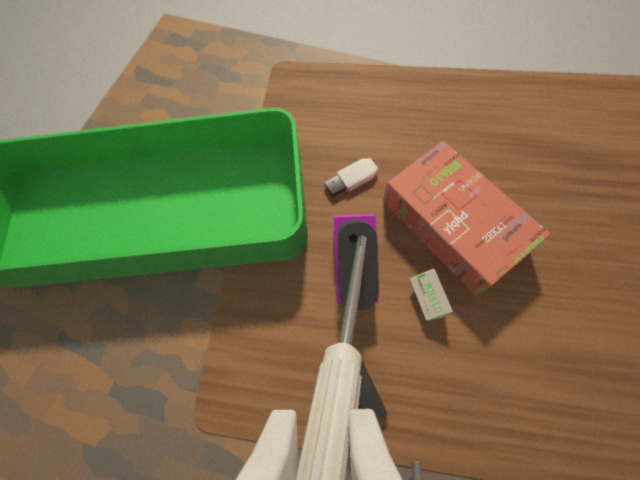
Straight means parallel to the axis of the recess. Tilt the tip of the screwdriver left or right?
Left

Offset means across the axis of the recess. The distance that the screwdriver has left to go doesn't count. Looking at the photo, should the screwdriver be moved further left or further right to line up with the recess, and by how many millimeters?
Further left, 5.1 mm

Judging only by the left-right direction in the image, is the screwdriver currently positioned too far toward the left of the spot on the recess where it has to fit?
No

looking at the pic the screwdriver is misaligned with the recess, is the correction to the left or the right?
to the left

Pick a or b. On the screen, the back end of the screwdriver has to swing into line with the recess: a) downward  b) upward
b

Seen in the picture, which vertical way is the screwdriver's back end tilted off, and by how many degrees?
Down, 31.4°
